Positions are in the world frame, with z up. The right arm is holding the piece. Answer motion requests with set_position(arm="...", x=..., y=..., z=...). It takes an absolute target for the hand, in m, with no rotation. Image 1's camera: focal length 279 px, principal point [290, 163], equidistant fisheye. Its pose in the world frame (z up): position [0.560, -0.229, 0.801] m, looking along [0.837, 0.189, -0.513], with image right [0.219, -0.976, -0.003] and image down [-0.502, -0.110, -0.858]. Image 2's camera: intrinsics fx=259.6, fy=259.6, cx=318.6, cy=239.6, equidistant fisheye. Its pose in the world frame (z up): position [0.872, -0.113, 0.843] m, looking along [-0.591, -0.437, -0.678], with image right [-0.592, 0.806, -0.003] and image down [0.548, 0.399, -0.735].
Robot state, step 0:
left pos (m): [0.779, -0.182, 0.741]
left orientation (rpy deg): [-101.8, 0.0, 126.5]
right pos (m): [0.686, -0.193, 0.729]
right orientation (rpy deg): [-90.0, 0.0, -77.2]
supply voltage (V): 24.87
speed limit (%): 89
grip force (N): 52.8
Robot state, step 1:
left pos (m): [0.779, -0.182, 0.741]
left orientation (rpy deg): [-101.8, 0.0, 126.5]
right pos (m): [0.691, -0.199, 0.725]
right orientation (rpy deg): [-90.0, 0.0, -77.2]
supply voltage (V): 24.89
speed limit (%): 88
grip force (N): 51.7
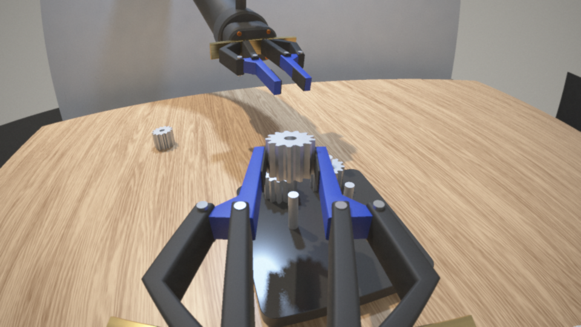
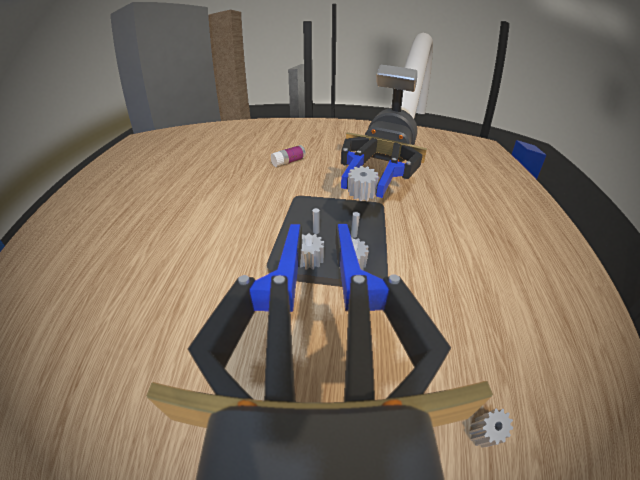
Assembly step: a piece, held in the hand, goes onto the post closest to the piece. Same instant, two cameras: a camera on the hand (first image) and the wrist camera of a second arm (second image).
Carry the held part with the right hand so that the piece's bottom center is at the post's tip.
set_position(arm="right", x=0.698, y=-0.199, z=0.704)
